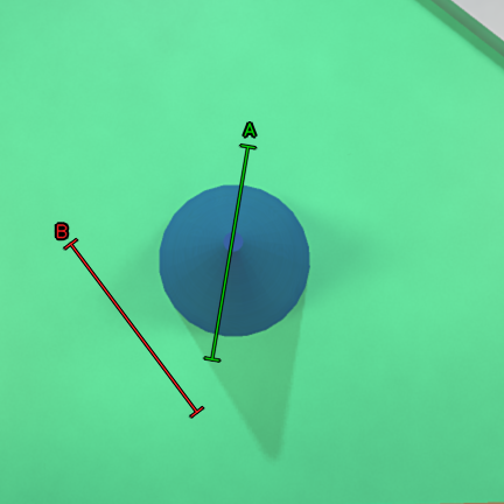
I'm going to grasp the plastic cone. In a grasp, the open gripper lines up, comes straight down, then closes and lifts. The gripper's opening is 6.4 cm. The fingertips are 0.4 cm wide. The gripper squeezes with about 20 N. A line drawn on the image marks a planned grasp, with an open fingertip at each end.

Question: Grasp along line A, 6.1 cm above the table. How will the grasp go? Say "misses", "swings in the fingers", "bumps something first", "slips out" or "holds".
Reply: holds
